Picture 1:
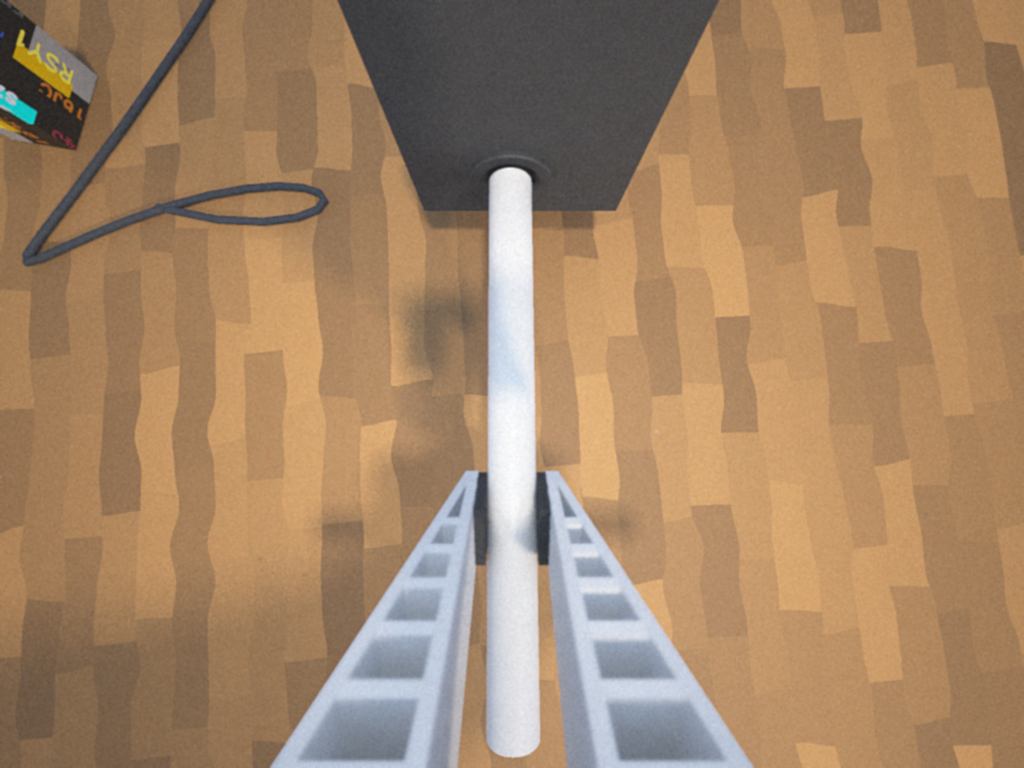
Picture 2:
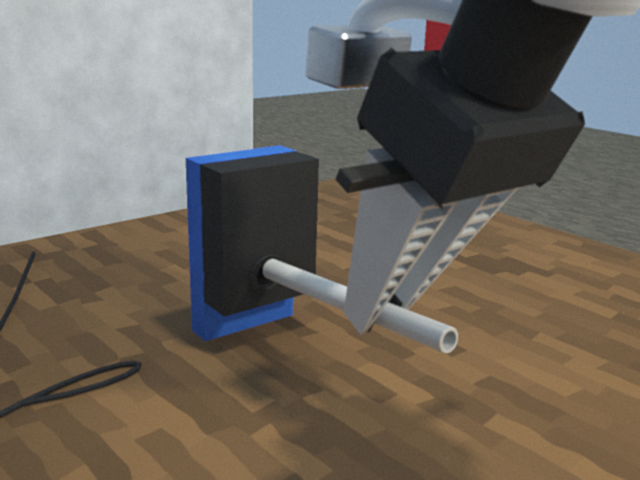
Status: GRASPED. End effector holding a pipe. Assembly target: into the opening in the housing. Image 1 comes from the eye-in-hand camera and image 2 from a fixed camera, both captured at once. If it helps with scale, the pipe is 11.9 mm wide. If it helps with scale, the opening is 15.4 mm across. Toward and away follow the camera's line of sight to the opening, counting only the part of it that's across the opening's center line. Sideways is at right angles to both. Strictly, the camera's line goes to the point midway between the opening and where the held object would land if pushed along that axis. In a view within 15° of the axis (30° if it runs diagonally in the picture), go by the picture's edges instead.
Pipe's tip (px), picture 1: (510, 182)
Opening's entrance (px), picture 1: (510, 182)
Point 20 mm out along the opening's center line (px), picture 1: (510, 248)
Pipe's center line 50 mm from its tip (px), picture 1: (511, 353)
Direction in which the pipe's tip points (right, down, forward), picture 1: [-0.01, -0.98, 0.19]
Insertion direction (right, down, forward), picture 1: [0.00, -1.00, 0.09]
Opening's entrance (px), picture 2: (268, 275)
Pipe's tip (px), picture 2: (271, 269)
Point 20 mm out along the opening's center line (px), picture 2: (288, 286)
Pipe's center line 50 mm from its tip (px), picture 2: (323, 290)
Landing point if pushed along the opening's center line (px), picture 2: (268, 267)
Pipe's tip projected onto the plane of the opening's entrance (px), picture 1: (510, 173)
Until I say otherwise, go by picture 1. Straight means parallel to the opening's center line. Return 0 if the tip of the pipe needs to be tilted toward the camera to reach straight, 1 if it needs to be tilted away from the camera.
0
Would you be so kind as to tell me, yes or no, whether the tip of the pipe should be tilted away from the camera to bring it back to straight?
No
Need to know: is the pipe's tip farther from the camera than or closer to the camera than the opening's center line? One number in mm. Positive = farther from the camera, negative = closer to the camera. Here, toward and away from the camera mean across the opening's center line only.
-5
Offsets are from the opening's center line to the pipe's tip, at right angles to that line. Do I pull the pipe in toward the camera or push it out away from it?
Push it out away from the camera, 5 mm.
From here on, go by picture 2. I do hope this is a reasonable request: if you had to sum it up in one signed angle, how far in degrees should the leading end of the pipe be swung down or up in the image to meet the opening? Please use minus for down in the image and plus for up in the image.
+5°
